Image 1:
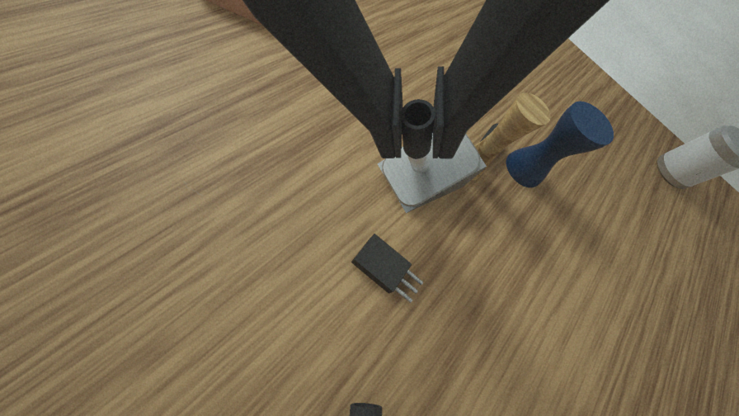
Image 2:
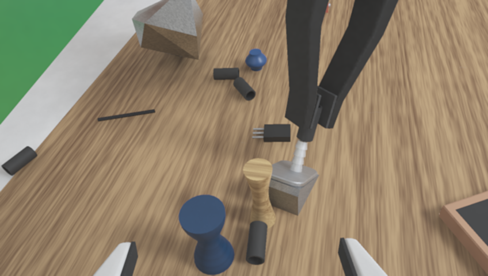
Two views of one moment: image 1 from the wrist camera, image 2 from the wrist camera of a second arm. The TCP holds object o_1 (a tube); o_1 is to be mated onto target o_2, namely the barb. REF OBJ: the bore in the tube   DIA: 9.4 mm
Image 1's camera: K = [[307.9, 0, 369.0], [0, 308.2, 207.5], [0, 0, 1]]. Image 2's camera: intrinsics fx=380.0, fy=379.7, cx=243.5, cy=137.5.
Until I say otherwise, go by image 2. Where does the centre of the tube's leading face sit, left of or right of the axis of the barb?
right
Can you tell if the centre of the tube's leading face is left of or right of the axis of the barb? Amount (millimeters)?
0.8 mm right
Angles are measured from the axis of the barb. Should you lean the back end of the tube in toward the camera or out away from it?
away
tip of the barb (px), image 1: (416, 151)
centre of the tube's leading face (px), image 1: (417, 146)
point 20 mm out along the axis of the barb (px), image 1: (412, 135)
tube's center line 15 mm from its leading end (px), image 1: (417, 128)
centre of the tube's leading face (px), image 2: (304, 138)
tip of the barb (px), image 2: (302, 140)
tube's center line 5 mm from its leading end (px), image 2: (306, 132)
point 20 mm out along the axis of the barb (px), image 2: (309, 114)
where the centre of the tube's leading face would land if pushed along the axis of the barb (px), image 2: (303, 141)
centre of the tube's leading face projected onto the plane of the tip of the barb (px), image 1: (417, 148)
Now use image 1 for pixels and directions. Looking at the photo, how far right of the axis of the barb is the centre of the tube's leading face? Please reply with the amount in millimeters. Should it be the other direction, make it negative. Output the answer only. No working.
0.8
